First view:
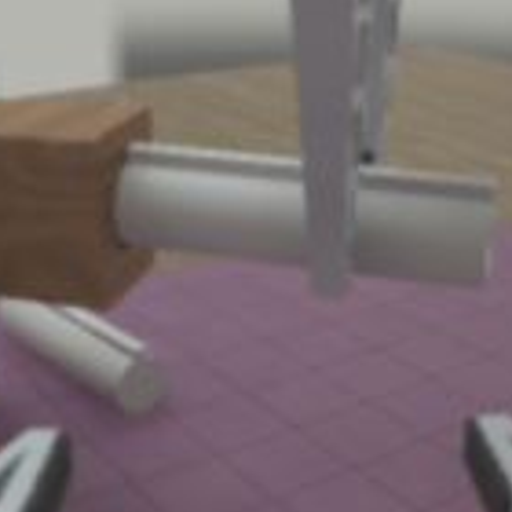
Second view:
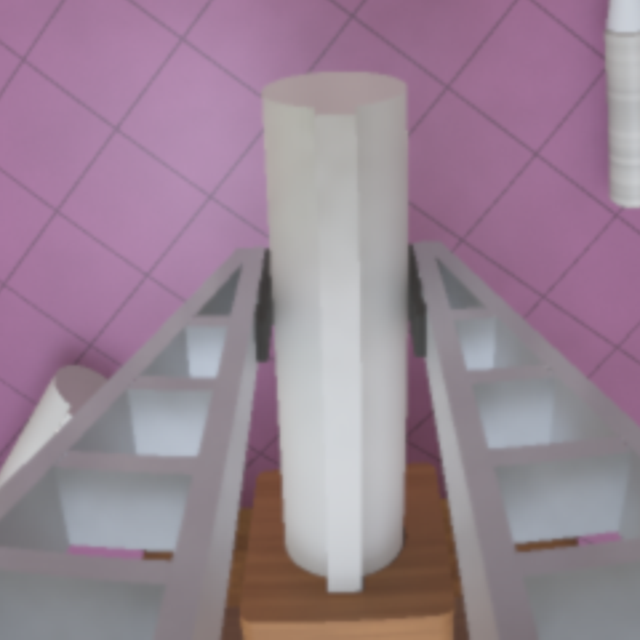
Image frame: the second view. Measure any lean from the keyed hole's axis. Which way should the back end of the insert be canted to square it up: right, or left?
It should be canted left.

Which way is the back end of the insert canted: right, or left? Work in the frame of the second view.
It's canted right.

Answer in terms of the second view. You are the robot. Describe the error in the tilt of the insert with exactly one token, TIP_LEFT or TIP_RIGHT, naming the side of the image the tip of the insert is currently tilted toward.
TIP_LEFT
